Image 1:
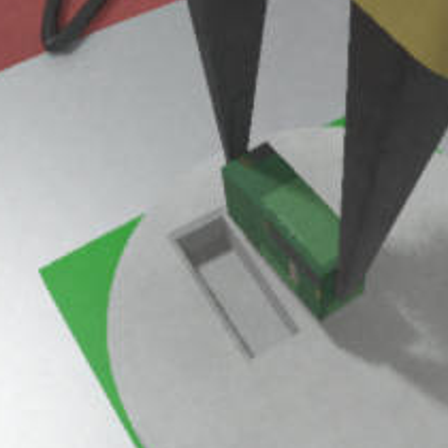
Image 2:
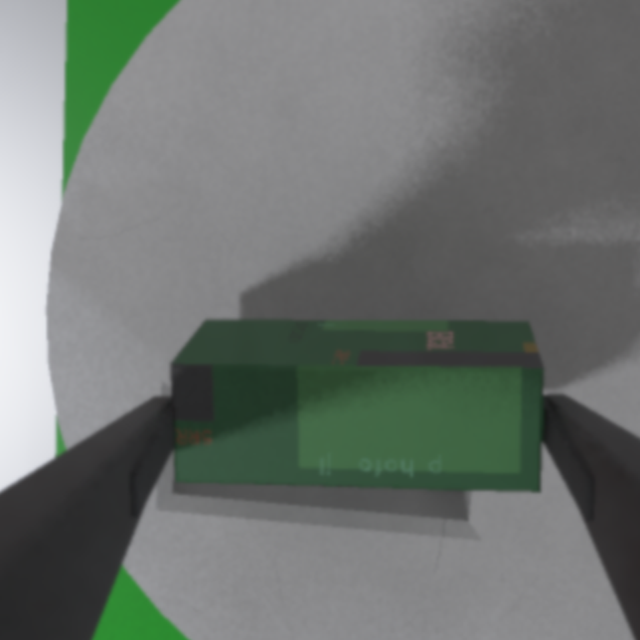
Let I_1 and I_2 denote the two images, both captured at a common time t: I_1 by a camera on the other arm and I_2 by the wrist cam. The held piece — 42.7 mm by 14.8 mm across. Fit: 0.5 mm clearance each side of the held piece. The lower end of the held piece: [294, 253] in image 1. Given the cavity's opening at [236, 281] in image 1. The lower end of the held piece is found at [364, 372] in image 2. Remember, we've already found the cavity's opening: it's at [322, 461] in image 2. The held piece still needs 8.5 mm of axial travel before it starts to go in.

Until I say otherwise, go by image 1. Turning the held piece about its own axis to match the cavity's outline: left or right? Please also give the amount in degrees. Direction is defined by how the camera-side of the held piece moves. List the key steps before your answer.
Across its leading end, its midline runs from [273, 266] to [314, 240]
Matched to the cavity, that would run from [272, 265] to [315, 242]
So it's rolled about 5° right
So: Left, 5 degrees
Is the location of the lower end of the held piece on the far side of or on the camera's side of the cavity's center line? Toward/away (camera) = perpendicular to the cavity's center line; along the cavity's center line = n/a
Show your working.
Image 1: leading end at [294, 253], cavity at [236, 281]
Image 2: leading end at [364, 372], cavity at [322, 461]
Let g be the gap along the axis, d the offset away from image 1's camera, and s the offset to the right in image 1
s ≈ 16.2 mm
In image 1 it looks 6.5 mm out along the axis: 0.46 g + 0.88 d - 0.06 s = 6.5
In image 2 it looks -12.3 mm out along the axis: 0.33 g - 0.47 d - 0.82 s = -12.3
Solving: g = 8.6 mm, d = 4.0 mm
So: Far side
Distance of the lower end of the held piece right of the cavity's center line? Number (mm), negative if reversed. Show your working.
Leading end at [294, 253], cavity at [236, 281]
Gap along the axis ≈ 8.5 mm
Pushed straight in, it lands at [293, 268]
Its miss has a component of 57.5 px right
Scale that way ≈ 3.56 px/mm
Offset = 57.5 / 3.56 = 16.2 mm
So: 16.2
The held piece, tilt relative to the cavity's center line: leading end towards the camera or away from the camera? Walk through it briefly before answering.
Leading end at [294, 253]
20 mm back along its center line: [292, 212]
If it were straight, that would be at [296, 215]
The difference has a component of 2.9 px away from the camera
At about 3.31 px/mm, that's 2.9 / 3.31 = 0.9 mm
Its tail end leans asin(0.9 / 20) = 3° that way, so its leading end points towards the camera
So: Towards
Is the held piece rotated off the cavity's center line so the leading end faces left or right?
Right
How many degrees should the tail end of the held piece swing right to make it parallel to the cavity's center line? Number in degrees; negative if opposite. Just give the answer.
3
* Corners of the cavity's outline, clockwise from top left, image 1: [174, 236], [222, 212], [301, 328], [251, 356]
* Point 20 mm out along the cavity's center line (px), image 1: [233, 245]
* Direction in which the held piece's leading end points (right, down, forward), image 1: [0.04, 0.35, 0.93]
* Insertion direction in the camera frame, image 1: [-0.01, 0.31, 0.95]
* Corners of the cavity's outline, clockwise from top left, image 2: [174, 395], [481, 421], [470, 526], [169, 498]
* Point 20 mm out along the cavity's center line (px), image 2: [317, 513]
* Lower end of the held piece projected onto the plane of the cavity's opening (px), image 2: [363, 356]
